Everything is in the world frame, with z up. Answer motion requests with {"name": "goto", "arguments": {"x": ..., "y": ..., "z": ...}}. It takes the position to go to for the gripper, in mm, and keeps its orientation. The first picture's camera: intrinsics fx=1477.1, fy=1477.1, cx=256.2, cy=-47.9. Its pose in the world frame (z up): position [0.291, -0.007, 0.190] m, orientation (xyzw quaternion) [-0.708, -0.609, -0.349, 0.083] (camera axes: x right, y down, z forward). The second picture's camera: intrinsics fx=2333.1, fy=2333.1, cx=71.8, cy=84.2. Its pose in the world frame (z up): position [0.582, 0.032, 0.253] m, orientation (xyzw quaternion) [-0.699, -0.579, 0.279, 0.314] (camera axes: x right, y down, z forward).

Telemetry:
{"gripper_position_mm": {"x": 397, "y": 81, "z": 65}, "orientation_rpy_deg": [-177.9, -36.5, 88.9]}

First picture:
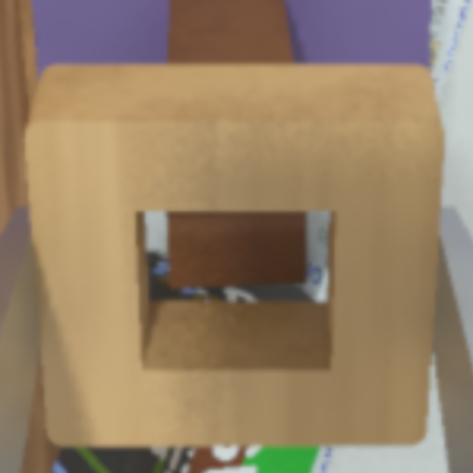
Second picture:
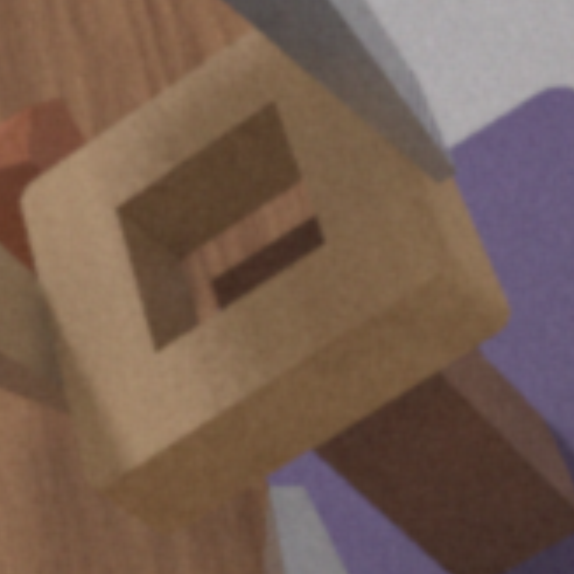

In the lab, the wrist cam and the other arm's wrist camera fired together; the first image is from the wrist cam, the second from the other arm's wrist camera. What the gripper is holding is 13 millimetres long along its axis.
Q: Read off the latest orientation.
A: [-177.9, -36.5, 88.9]

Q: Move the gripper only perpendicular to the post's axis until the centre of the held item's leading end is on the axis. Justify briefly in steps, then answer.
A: Now at {"x": 397, "y": 81, "z": 65}
Move by {"x": 1, "y": 0, "z": 0}
x: 397 + 1 = 398
y: 81 + 0 = 81
z: 65 + 0 = 65
Answer: {"name": "goto", "arguments": {"x": 398, "y": 81, "z": 65}}
